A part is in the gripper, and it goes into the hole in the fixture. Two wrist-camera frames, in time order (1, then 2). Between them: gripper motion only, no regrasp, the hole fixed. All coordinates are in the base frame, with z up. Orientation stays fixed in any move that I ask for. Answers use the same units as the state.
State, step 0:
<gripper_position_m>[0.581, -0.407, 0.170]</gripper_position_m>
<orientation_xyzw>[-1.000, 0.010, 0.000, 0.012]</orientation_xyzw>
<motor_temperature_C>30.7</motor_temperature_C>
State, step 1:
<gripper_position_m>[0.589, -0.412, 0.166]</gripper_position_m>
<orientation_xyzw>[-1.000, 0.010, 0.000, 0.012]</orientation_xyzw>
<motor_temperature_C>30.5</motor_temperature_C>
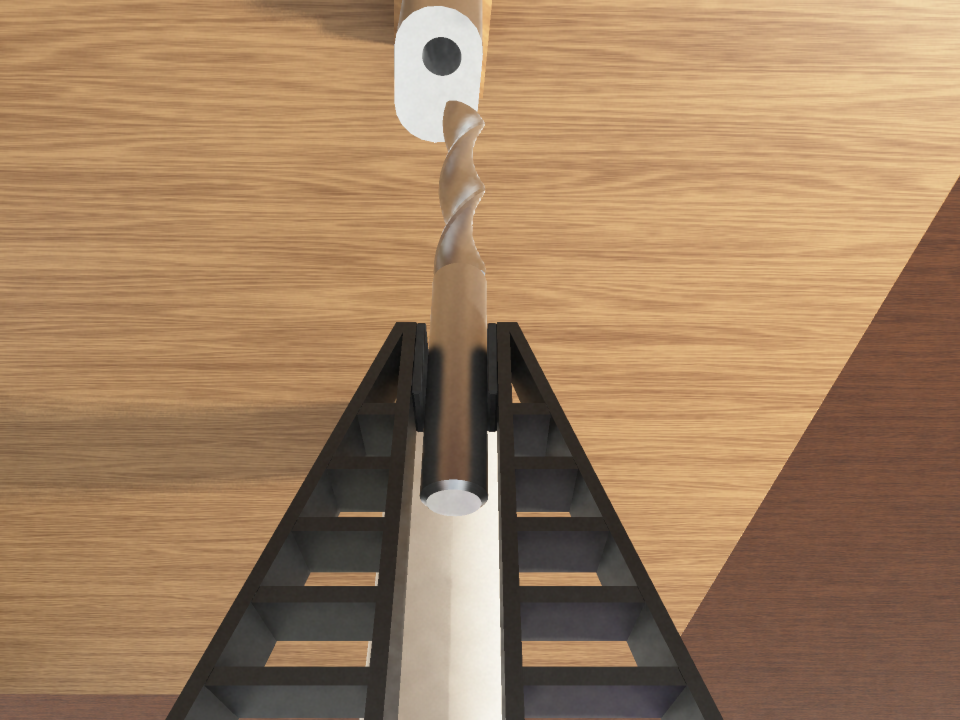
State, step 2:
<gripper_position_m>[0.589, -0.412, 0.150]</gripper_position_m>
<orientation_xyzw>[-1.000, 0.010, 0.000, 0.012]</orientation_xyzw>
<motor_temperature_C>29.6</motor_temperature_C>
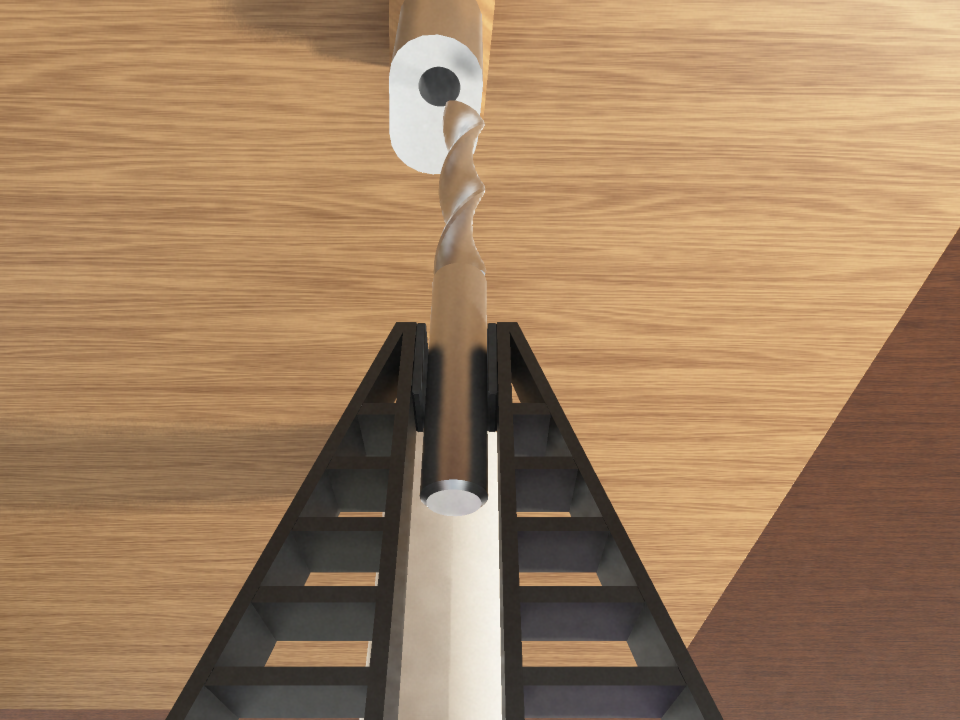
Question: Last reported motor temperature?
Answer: 29.6 C
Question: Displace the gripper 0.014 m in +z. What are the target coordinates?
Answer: [0.589, -0.412, 0.164]
